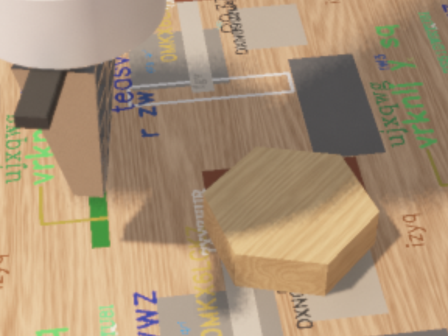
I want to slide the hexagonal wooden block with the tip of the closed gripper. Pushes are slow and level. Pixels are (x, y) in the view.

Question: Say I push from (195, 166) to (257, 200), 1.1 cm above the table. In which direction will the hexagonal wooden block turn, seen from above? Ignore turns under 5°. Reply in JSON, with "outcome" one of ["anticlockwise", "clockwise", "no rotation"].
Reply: {"outcome": "no rotation"}
